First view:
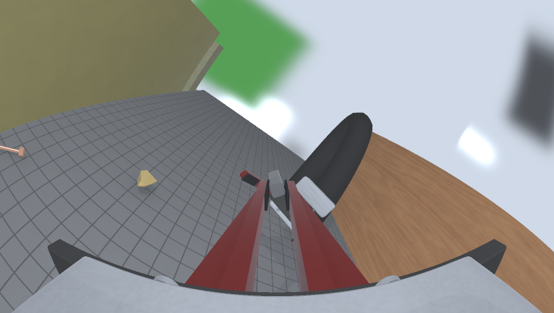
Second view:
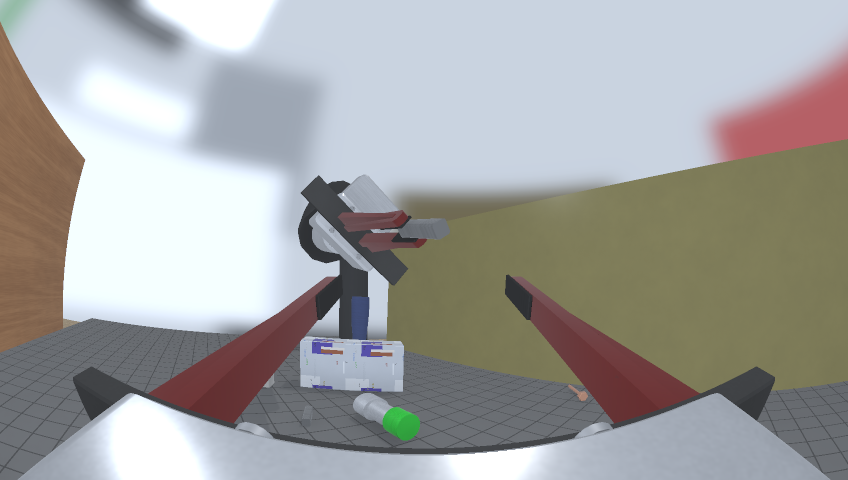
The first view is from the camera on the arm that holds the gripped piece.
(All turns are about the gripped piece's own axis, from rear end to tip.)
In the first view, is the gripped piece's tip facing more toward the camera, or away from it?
away

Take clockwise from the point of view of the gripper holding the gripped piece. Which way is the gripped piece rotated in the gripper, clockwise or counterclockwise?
counterclockwise

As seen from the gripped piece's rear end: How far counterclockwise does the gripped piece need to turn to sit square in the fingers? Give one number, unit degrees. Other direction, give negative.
-19
